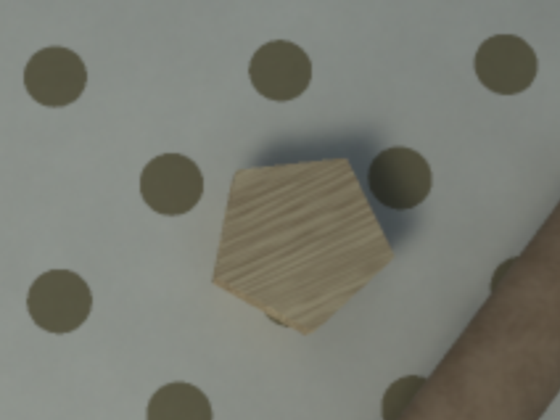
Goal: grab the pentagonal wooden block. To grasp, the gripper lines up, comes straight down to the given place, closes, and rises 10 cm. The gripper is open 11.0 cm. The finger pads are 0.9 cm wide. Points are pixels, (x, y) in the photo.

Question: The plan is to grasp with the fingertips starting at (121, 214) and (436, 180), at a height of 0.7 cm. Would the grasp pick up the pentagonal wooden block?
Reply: Yes.
